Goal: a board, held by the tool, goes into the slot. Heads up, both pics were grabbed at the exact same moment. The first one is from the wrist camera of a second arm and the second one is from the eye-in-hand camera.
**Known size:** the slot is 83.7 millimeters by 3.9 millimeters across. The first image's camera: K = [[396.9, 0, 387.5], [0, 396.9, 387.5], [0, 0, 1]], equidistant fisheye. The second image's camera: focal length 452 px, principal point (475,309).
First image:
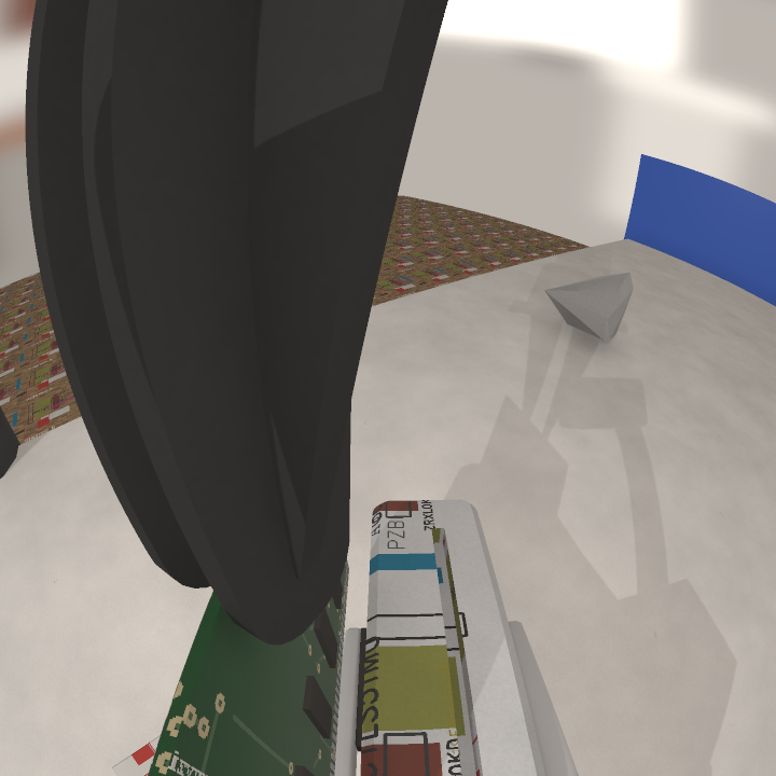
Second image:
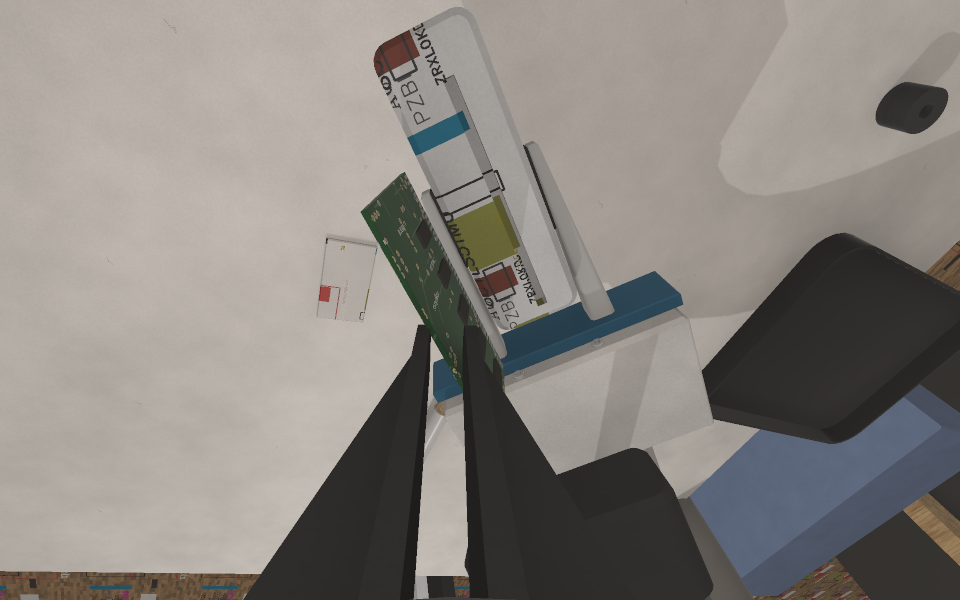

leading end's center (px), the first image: (334,719)
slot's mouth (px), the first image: (455,649)
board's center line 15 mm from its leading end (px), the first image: (315,687)
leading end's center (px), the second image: (457,279)
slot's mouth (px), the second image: (500,202)
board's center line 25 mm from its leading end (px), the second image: (451,310)
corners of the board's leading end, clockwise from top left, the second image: (403,179), (407,177), (502,362), (498,364)
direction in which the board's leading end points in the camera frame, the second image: [0.03, -0.44, 0.90]
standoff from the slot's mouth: 3 mm
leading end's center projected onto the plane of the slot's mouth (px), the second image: (457,276)
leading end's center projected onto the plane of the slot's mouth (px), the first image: (335,724)
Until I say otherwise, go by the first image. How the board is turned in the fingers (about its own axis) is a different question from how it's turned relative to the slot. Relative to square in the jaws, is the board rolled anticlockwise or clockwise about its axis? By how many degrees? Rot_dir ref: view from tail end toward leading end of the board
28° anticlockwise
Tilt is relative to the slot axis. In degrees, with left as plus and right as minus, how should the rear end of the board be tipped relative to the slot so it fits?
-5°
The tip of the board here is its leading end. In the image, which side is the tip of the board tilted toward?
Right
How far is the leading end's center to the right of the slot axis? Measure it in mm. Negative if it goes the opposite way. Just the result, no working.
-23
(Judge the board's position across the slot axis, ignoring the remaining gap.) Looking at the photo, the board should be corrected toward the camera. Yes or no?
No
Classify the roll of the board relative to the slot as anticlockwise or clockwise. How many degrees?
1° anticlockwise
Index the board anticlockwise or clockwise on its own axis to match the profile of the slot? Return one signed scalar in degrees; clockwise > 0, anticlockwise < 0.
1
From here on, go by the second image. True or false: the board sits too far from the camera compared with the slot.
True
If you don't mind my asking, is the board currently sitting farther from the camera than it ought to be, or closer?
farther
